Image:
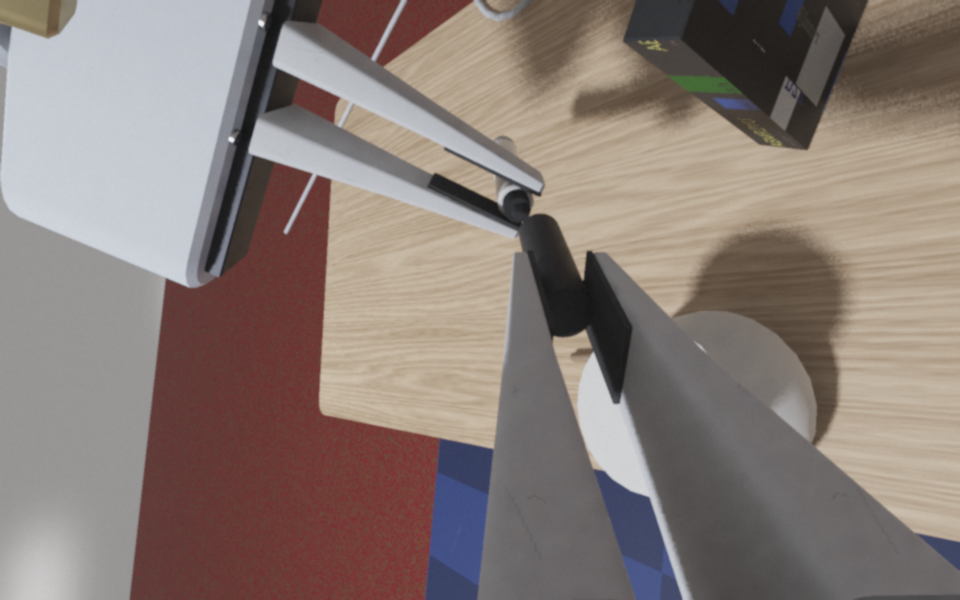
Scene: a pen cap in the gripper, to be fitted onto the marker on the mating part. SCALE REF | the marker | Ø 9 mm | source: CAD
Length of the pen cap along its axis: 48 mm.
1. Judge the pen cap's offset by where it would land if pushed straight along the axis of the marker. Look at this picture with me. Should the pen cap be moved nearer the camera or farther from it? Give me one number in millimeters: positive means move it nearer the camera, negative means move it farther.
+3 mm

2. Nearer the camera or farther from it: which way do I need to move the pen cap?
Nearer the camera.

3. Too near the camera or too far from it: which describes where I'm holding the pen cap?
Too far from it.

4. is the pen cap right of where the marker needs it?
yes
